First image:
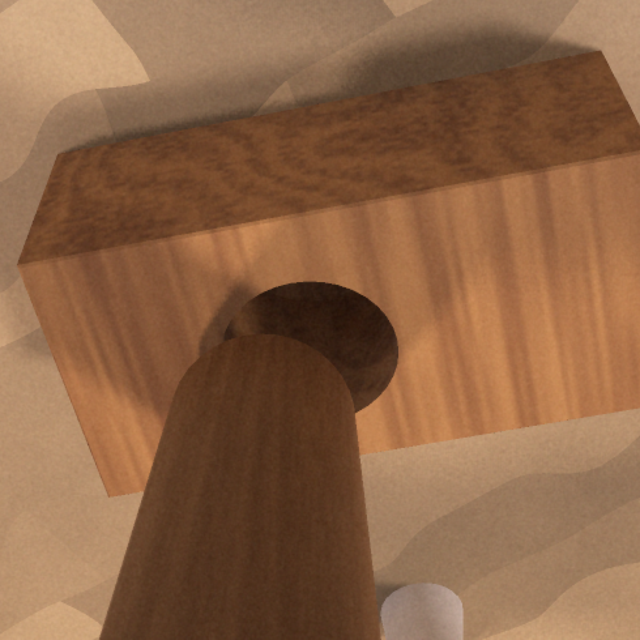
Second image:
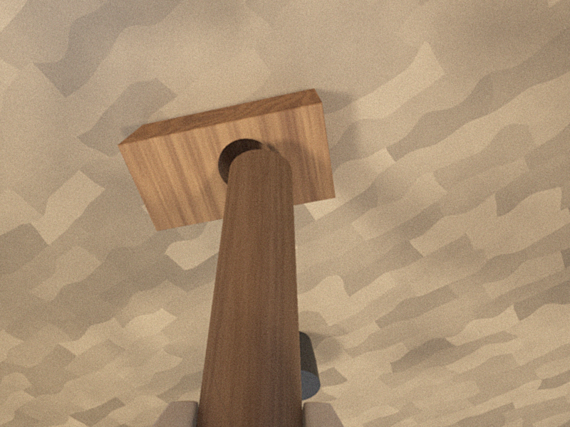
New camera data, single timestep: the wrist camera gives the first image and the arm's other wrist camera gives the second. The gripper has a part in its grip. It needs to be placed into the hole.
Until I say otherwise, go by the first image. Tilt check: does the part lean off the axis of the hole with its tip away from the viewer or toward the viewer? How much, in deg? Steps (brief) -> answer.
If it were straight, the part would be seen about 41° from end-on
It's seen about 21° from end-on
Its rear end leans 41 - 21 = 20° toward the viewer, so its tip points away from the viewer
Answer: 20 deg away

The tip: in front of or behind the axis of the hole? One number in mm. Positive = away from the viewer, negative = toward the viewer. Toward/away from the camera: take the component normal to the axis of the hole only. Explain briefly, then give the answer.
The first image: tip at (263, 418), hole at (309, 354)
The second image: tip at (261, 170), hole at (247, 166)
Let g be the gap along the axis, d the offset away from the first image's camera, and s the offset to the right in the first image
s ≈ -6.5 mm
In the first image it looks 8.7 mm out along the axis: 0.61 g + 0.79 d + 0.02 s = 8.7
In the second image it looks 0.4 mm out along the axis: 0.38 g - 0.91 d + 0.17 s = 0.4
Solving: g = 10.8 mm, d = 2.8 mm
Answer: 2.8
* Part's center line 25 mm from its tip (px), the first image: (256, 493)
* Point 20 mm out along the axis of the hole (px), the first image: (310, 448)
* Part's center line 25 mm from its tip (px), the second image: (259, 216)
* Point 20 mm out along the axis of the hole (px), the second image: (243, 185)
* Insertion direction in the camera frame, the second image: [-0.02, -0.49, 0.87]
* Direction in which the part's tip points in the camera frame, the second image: [-0.01, -0.76, 0.65]
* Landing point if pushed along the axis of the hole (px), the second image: (261, 161)
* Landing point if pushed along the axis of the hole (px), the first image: (265, 369)
